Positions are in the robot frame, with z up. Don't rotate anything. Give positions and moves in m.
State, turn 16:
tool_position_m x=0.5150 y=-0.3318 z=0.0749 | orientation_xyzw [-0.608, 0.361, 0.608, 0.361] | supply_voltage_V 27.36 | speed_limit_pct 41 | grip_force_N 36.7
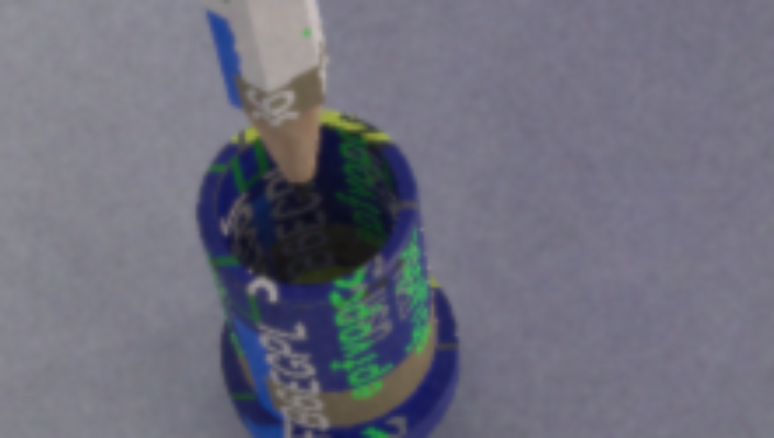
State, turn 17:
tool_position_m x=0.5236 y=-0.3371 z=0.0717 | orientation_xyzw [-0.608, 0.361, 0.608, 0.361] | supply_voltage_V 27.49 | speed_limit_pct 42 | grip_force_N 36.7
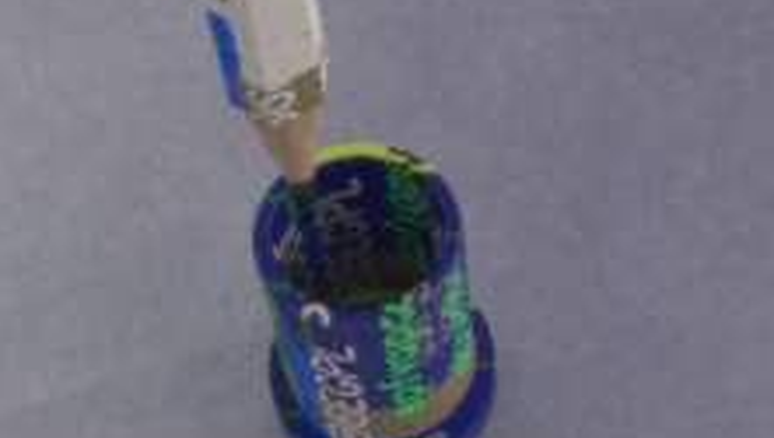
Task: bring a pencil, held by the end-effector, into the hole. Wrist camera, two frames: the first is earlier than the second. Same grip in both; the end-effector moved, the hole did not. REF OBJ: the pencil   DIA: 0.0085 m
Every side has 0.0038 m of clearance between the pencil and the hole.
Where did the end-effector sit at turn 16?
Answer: x=0.5150 y=-0.3318 z=0.0749
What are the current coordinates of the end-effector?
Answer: x=0.5236 y=-0.3371 z=0.0717
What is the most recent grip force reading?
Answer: 36.7 N
